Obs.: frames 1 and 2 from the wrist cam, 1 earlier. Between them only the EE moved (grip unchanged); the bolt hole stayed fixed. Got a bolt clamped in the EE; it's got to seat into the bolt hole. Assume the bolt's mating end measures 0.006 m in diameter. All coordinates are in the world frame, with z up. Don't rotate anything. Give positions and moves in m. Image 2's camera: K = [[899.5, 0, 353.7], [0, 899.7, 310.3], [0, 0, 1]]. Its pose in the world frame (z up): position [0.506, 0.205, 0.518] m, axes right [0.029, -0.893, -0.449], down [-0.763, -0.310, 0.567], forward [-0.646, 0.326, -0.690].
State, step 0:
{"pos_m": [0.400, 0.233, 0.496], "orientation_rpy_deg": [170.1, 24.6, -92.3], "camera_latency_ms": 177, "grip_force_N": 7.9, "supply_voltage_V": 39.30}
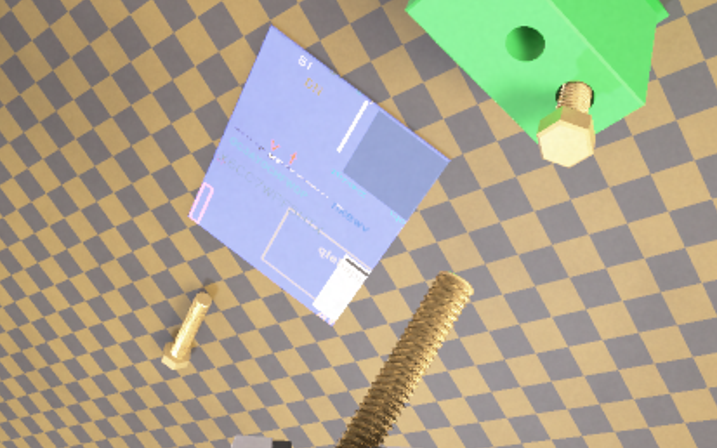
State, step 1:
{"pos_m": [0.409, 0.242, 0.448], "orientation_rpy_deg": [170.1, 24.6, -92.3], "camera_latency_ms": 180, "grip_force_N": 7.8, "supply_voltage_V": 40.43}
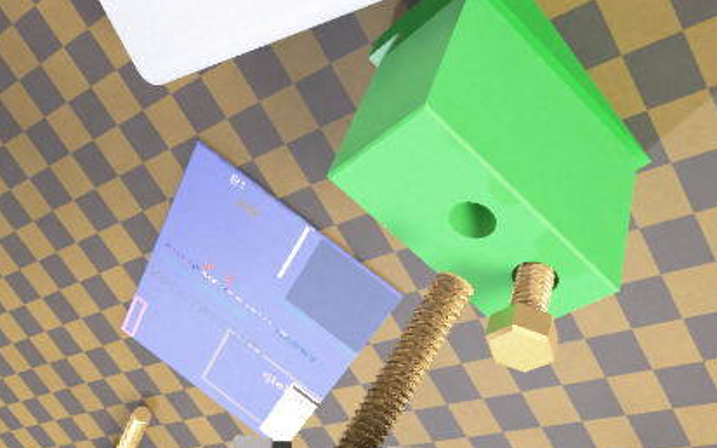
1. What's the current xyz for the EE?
[0.409, 0.242, 0.448]
